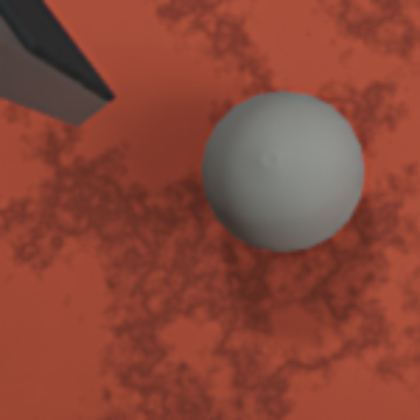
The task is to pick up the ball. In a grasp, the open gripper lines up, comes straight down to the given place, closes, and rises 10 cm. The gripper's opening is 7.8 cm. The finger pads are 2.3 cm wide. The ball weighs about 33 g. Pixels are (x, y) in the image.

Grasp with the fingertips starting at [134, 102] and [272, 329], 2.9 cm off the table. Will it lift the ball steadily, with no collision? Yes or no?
No
